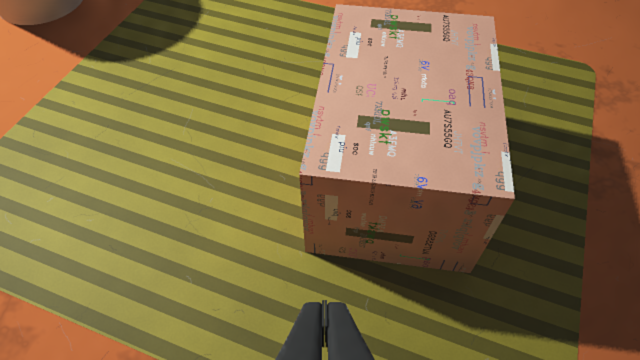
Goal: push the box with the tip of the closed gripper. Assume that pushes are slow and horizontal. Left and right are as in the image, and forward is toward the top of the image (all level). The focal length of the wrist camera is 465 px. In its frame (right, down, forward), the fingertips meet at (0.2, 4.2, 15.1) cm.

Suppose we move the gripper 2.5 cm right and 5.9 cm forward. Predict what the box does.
It slides along with almost no turn.

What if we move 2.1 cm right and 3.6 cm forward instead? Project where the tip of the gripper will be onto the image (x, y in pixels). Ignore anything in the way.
(380, 214)

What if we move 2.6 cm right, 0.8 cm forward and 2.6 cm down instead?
(393, 314)
